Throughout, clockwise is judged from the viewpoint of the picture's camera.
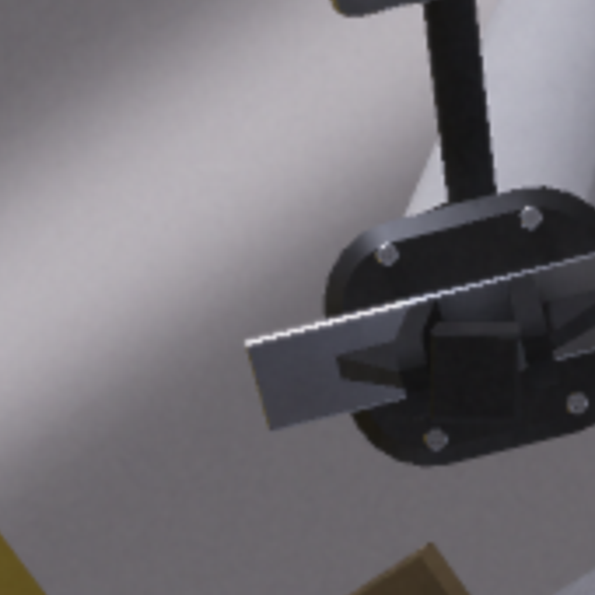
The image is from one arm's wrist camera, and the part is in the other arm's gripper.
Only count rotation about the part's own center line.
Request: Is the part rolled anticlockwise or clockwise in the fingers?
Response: Clockwise
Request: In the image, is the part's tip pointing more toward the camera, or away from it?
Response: Toward
